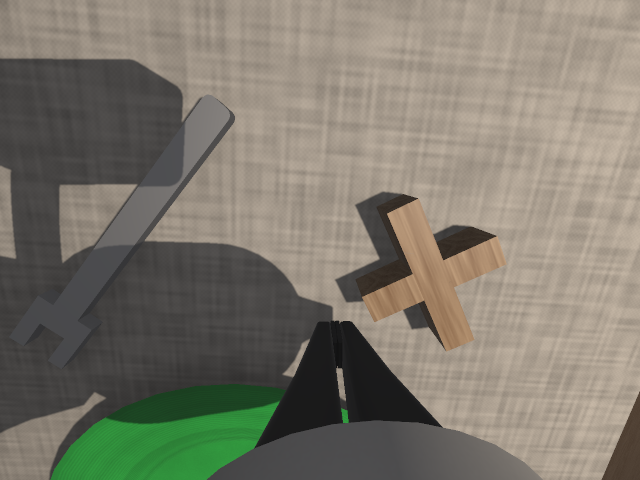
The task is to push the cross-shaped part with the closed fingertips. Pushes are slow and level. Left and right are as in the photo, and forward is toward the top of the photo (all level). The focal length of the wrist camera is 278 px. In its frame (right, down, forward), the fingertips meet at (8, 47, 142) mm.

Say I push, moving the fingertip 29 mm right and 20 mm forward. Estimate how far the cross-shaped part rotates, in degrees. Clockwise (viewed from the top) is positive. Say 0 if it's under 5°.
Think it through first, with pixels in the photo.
The push goes from (334, 332) to (394, 296).
In the photo, it goes mostly right.
The center of mass is at (424, 272). Projected to the push's height, it's at (428, 276).
The push's line passes through the center of mass.
Pushing right, through the center of mass, slides it with almost no turn.
Answer: 0
